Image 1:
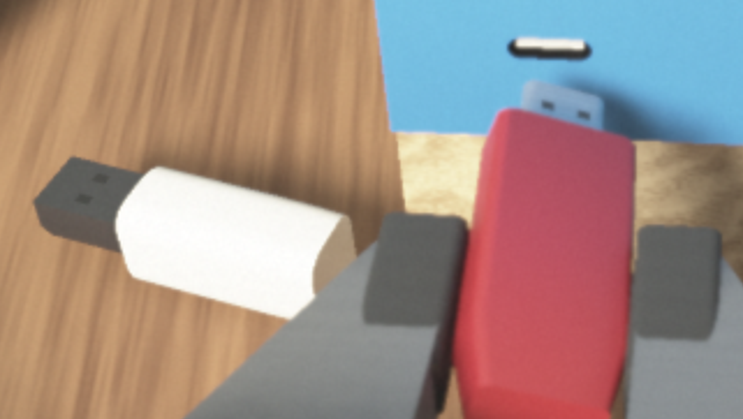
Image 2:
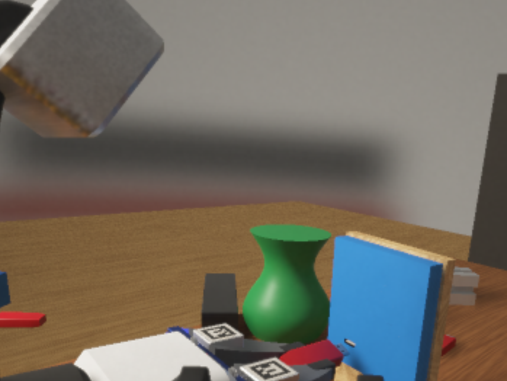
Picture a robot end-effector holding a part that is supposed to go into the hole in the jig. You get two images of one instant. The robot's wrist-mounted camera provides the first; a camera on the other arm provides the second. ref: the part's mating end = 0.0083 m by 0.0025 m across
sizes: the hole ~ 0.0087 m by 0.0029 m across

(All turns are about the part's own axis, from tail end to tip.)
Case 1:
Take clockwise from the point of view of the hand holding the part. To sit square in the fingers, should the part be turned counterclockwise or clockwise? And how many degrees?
Counterclockwise, 19.7°

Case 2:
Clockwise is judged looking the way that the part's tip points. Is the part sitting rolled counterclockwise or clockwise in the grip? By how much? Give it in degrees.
Clockwise, 19.7°

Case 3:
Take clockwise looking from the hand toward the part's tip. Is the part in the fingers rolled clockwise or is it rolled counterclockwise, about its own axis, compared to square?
Clockwise

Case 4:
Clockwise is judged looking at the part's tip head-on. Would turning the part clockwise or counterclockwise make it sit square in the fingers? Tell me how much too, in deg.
Clockwise, 19.7°
